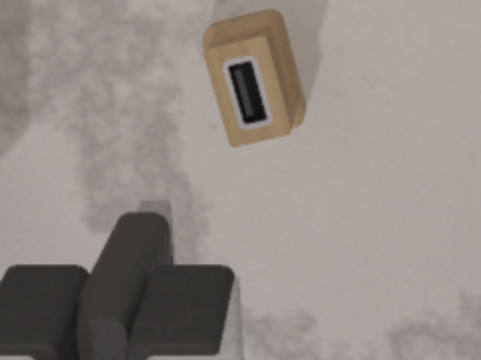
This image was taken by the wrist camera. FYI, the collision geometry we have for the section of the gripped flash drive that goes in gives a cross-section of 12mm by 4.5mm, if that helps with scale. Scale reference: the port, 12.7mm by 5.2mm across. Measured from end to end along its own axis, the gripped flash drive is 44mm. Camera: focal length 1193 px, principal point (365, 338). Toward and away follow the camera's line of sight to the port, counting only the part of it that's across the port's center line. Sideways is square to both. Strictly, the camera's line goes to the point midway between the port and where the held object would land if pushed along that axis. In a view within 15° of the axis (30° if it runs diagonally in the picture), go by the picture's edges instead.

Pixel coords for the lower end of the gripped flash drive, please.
(159, 236)
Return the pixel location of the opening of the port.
(247, 93)
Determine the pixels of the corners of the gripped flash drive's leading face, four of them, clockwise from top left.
(141, 199), (171, 199), (176, 272), (148, 272)
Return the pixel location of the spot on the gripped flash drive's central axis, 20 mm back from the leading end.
(138, 288)
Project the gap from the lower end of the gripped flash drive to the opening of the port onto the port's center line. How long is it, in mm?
Hard to tell when looking along the axis: roughly 53 to 79 mm. A look from the side would help.
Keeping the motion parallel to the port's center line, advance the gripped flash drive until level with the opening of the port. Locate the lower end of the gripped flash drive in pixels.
(217, 120)
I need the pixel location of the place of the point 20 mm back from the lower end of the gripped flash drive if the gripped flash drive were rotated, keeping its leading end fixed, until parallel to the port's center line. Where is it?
(134, 285)
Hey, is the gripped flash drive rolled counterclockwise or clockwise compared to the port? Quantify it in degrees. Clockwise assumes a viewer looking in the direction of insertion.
13 degrees clockwise
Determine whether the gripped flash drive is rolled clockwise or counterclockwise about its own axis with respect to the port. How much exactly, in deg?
13 degrees clockwise
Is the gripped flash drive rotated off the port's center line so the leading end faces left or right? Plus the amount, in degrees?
2 degrees left
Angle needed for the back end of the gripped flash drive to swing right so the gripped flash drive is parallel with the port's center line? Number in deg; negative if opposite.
-2
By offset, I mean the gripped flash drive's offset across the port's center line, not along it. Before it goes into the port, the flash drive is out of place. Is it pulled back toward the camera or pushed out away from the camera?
Pushed out
